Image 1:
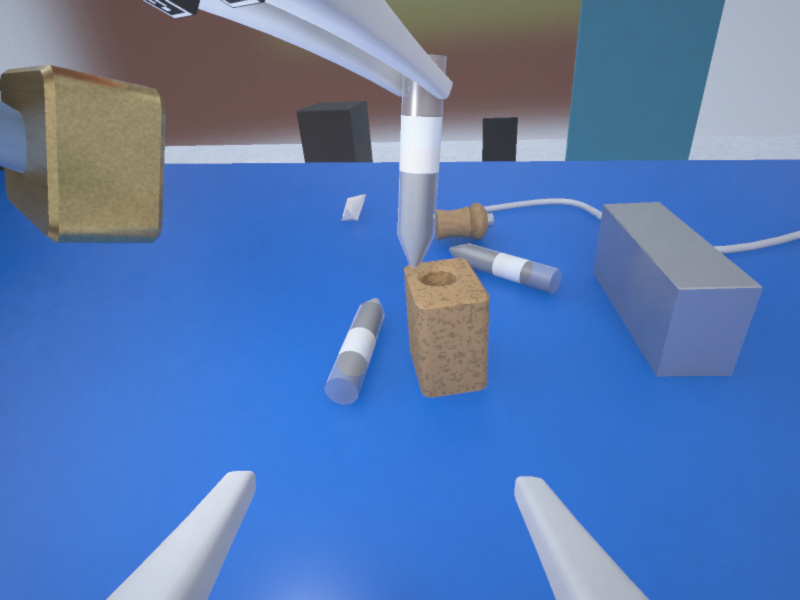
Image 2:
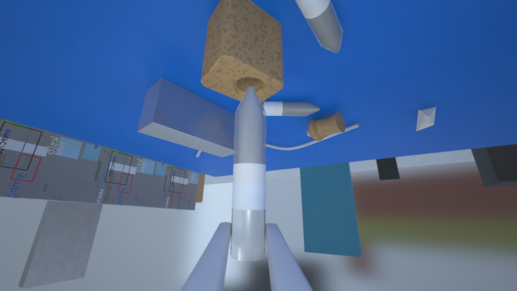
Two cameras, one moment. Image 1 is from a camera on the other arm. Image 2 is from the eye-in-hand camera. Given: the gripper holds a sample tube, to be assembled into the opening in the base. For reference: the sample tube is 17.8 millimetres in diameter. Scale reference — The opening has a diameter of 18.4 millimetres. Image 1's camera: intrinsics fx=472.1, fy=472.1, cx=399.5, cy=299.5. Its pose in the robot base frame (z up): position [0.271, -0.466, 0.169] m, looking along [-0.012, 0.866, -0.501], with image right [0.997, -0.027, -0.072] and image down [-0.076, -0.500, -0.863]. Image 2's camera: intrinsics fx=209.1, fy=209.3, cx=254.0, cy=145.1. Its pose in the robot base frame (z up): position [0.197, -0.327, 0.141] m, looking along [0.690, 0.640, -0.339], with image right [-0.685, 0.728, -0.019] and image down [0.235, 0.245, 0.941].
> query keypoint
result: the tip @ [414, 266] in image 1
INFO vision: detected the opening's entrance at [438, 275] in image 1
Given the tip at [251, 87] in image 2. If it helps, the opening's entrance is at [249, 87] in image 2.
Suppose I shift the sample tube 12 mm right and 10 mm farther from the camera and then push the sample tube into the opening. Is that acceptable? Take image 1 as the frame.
No. Tilt the sample tube's back end 6° left and 6° closer to the camera, pivoting on its tip. Then make that move, and slide it straight in.
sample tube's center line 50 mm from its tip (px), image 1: [419, 161]
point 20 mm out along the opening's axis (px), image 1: [437, 240]
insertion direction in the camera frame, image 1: [0.07, 0.86, 0.50]
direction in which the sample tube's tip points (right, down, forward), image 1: [-0.03, 0.91, 0.41]
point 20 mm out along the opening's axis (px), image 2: [248, 113]
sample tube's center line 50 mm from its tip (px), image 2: [249, 172]
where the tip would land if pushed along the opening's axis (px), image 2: [251, 72]
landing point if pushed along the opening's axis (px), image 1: [415, 286]
